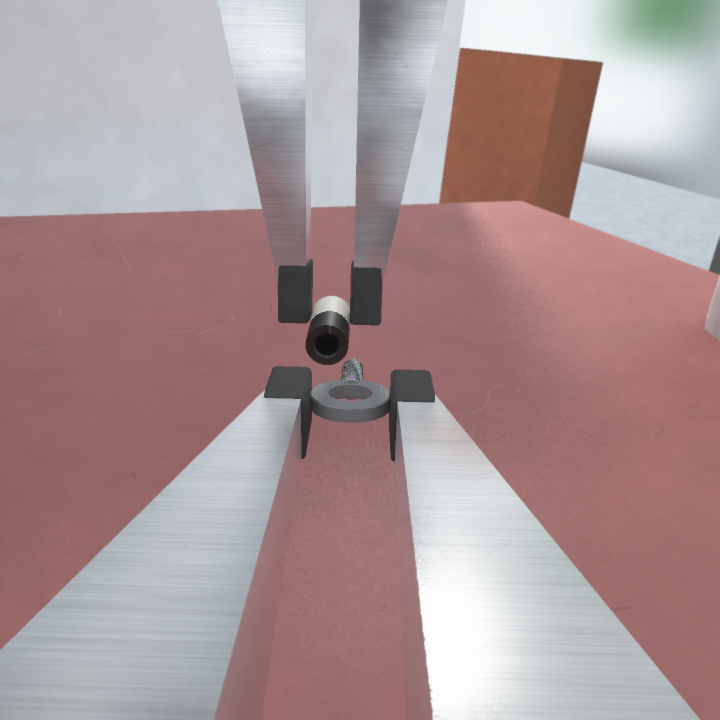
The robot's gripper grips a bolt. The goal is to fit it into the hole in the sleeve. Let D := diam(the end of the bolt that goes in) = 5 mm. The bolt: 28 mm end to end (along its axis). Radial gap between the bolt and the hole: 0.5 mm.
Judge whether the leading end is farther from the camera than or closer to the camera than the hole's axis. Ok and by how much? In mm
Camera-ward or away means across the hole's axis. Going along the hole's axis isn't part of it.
Closer, 1 mm

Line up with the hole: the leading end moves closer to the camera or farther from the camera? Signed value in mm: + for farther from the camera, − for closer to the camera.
+1

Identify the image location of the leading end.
[352, 368]

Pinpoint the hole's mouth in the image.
[326, 345]

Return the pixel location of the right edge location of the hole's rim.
[338, 346]

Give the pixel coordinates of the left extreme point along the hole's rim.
[315, 344]

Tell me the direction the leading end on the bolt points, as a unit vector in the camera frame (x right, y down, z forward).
[0.01, -0.32, 0.95]

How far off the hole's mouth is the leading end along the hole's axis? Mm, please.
15 mm

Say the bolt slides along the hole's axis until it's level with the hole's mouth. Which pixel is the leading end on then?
[354, 344]

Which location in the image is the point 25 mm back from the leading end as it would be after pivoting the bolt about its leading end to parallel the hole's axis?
[349, 419]
